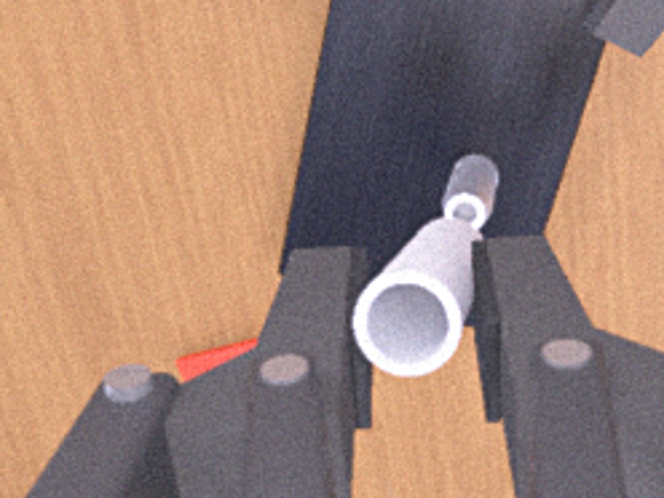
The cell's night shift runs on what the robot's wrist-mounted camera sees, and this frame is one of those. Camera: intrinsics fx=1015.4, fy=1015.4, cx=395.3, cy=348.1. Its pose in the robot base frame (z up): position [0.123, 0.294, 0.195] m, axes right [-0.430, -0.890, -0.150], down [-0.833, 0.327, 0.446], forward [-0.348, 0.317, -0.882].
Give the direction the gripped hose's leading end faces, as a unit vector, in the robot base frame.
[-0.19, 0.09, -0.98]
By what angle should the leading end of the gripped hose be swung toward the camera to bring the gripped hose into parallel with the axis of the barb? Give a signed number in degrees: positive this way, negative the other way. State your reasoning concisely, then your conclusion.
If it were straight, the gripped hose would be seen about 22° from end-on
It's seen about 11° from end-on
Its back end leans 22 - 11 = 11° toward the camera, so its leading end points away from the camera
Answer: +11
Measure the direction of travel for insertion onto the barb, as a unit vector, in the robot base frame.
[0.00, 0.00, -1.00]
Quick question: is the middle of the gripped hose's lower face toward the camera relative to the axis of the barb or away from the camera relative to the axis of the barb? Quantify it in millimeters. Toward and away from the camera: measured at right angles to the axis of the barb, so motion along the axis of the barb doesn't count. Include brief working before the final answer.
Leading end at (449, 255), barb at (465, 213)
Gap along the axis ≈ 24.6 mm
Pushed straight on, it lands at (464, 203)
Its miss has a component of 9.8 px toward the camera
Scale that way ≈ 5.54 px/mm
Offset = 9.8 / 5.54 = 1.8 mm
Answer: toward, 1.8 mm
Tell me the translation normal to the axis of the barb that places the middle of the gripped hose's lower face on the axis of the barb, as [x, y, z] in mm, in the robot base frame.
[-1.7, 0.7, 0.0]
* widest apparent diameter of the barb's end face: 39 px
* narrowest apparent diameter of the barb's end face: 37 px
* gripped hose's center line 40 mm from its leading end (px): (414, 311)
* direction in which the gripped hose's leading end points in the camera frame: [0.15, -0.25, 0.96]
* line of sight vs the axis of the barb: 20 degrees
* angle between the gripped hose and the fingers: 18 degrees
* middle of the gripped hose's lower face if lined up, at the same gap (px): (450, 266)
